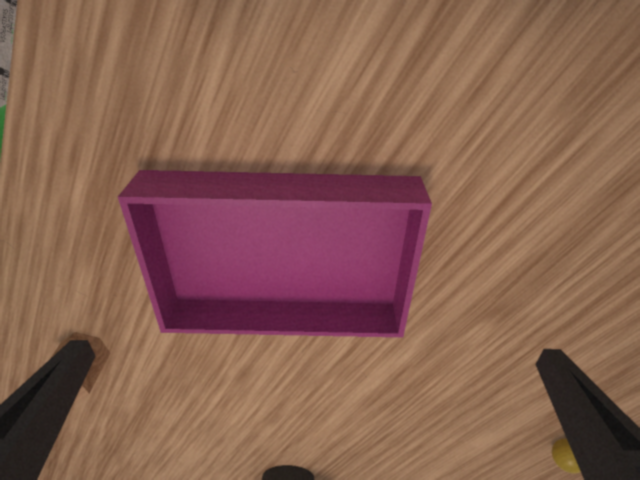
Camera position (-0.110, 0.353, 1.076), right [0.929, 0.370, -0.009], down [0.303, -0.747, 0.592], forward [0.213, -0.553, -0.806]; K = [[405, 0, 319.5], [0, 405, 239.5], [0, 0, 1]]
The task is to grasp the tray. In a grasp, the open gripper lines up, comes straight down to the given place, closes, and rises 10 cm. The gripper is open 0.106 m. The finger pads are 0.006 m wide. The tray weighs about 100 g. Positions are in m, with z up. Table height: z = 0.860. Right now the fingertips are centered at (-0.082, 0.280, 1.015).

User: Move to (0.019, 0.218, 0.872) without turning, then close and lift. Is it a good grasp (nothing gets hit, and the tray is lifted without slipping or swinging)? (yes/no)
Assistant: yes

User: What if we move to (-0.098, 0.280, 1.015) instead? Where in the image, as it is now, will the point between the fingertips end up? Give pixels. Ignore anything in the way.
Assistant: (253, 336)

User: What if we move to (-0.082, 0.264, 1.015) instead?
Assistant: (293, 388)
